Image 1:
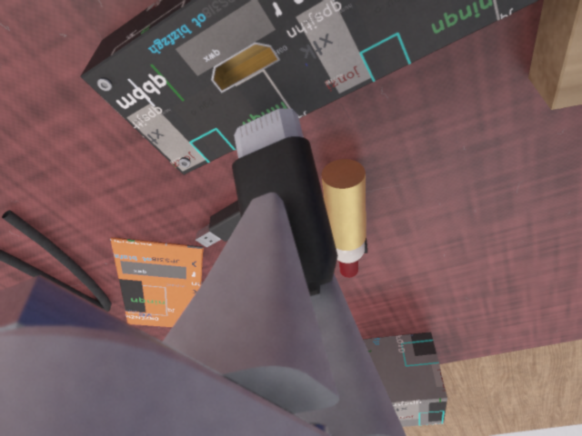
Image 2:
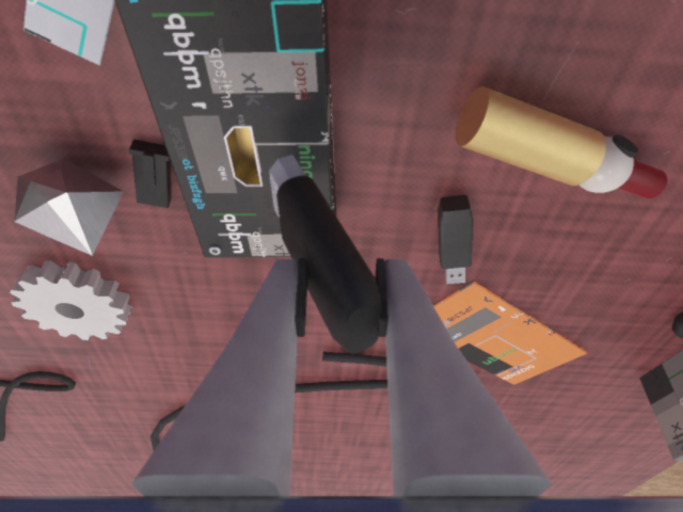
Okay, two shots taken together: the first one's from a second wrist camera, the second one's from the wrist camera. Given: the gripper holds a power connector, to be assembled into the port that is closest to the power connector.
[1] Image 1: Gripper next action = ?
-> Tilt the power connector's back end 14° to the left and 21° nearer to the camera, pivoting on its tip. Shift the power connector 8 mm to the left and 11 mm nearer to the camera. Then push it straight in.
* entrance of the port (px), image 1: (242,66)
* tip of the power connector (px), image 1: (263,122)
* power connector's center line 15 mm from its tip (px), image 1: (272,165)
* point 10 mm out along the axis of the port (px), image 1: (239,83)
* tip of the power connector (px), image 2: (283,186)
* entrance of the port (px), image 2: (243,157)
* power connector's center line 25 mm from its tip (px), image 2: (316,246)
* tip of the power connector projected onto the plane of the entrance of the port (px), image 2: (287,158)
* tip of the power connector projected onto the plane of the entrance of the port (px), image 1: (264,99)
